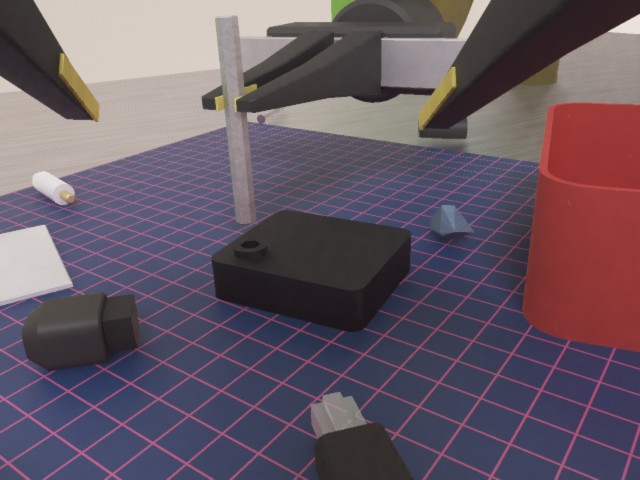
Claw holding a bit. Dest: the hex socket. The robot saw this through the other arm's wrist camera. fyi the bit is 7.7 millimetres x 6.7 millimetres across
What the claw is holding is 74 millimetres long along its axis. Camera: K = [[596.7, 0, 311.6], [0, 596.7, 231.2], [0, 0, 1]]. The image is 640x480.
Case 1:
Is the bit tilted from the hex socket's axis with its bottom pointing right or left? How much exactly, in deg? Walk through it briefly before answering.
Bottom at [246, 221]
50 mm back along its center line: [233, 88]
If it were straight, that would be at [234, 89]
The difference has a component of 1.4 px left
At about 2.89 px/mm, that's 1.4 / 2.89 = 0.5 mm
Its top leans asin(0.5 / 50) = 1° that way, so its bottom points right
Answer: Right, 1°
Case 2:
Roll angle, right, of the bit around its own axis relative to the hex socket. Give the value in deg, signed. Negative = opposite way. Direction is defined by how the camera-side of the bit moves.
2
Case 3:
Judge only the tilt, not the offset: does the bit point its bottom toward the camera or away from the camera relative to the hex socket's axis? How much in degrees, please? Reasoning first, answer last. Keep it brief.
If it were straight, the bit would be seen about 68° from end-on
It's seen about 70° from end-on
Its top leans 70 - 68 = 2° away from the camera, so its bottom points toward the camera
Answer: Toward, 2°
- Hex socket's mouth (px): [250, 244]
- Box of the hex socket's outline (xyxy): [240, 240, 259, 248]
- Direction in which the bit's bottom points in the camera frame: [0.05, 0.93, 0.37]
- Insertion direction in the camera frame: [0.04, 0.92, 0.40]
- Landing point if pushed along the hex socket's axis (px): [248, 245]
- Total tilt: 2°
